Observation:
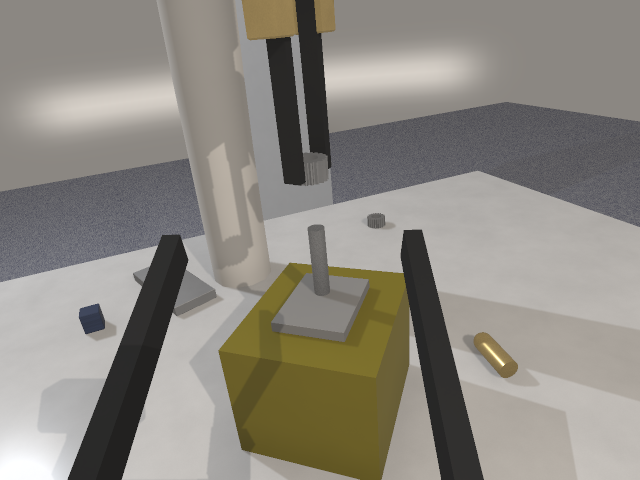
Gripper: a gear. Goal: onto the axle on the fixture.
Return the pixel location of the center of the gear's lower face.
(308, 179)
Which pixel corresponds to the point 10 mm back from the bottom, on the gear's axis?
(307, 164)
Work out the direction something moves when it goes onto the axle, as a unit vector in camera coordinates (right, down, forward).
[0.08, 0.89, 0.44]
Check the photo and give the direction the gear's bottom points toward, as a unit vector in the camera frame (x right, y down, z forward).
[0.06, 0.89, 0.45]
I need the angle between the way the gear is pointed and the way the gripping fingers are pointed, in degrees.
1
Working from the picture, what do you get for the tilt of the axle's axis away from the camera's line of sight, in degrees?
66
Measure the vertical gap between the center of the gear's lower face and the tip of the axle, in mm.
35.4
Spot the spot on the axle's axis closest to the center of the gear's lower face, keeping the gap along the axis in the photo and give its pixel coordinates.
(311, 179)
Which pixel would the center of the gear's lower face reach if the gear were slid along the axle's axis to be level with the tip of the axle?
(313, 227)
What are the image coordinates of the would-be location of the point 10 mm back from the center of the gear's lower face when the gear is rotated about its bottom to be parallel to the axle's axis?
(306, 164)
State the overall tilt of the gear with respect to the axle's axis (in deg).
1
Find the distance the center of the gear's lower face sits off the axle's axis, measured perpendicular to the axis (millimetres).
2.1
